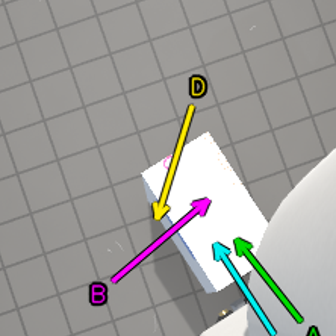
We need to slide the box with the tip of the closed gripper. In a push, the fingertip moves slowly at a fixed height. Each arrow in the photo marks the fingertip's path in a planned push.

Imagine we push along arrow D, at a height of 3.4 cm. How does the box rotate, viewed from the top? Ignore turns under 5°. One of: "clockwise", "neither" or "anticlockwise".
anticlockwise
